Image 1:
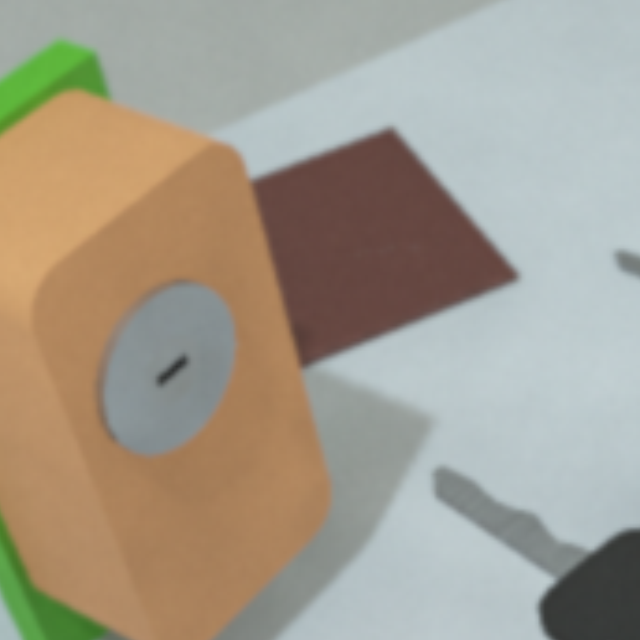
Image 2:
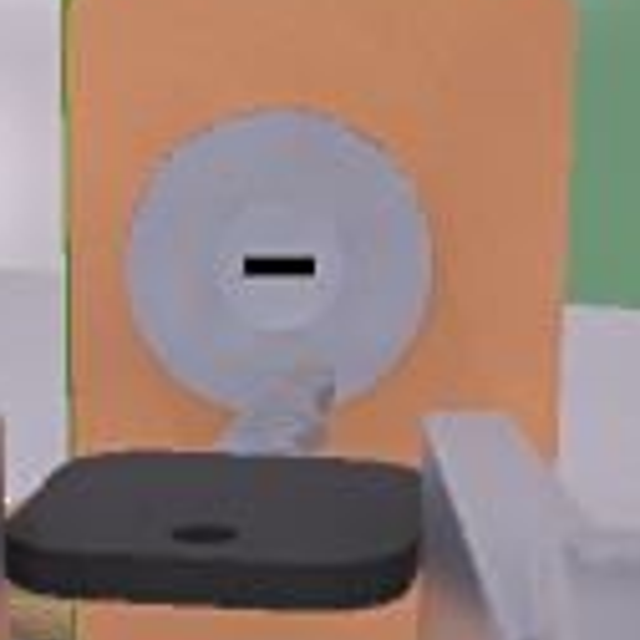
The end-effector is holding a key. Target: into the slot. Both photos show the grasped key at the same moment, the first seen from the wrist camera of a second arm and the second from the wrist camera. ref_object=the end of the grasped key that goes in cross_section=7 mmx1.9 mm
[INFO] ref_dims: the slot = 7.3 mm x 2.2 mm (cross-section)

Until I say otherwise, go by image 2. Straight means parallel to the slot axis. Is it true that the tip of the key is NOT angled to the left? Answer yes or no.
yes

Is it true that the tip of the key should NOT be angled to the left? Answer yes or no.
no

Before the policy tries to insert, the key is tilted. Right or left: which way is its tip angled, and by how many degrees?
Right, 10 degrees

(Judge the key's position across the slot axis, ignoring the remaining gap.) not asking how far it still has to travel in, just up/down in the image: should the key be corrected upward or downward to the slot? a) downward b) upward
a

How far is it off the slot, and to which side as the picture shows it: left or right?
1.9 mm to the right

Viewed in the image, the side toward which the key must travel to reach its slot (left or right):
Left

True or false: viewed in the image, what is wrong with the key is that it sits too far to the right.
True
